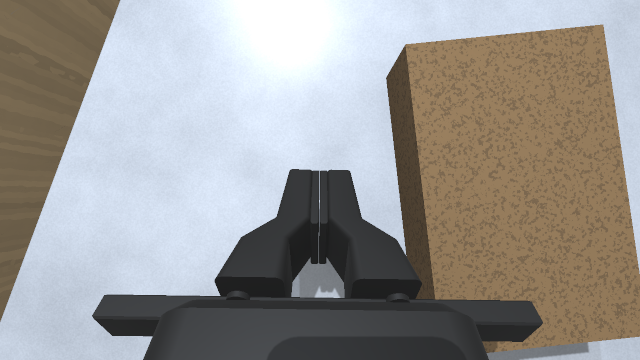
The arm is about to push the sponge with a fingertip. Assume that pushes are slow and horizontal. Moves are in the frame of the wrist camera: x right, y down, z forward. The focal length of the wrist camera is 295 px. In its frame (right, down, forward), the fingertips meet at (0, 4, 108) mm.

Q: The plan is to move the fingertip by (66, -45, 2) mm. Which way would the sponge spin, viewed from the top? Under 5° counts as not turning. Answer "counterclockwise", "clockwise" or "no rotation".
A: clockwise

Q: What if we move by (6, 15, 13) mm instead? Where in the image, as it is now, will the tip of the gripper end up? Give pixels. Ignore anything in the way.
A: (333, 227)

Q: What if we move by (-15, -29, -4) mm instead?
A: (277, 110)

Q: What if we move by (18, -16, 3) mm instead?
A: (367, 150)

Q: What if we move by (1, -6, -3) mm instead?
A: (322, 175)
